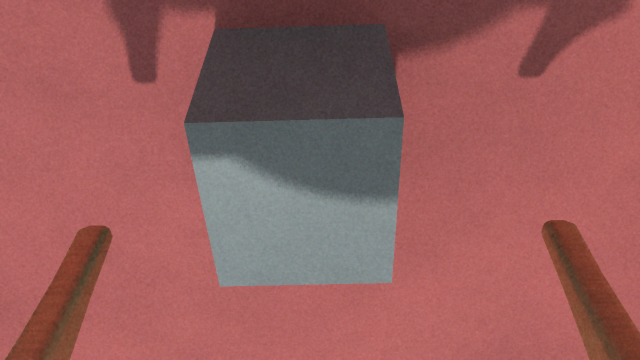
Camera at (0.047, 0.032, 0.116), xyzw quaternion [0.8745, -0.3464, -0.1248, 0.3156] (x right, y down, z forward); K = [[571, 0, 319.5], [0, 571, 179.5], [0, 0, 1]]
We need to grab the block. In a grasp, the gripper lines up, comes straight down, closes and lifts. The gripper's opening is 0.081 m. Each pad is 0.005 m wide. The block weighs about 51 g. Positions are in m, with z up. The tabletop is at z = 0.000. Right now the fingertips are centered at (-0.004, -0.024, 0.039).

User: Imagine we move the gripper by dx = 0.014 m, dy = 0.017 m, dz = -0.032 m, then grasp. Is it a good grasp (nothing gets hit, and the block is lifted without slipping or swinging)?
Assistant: Yes.

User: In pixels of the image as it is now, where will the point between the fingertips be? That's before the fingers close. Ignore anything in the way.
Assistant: (318, 47)
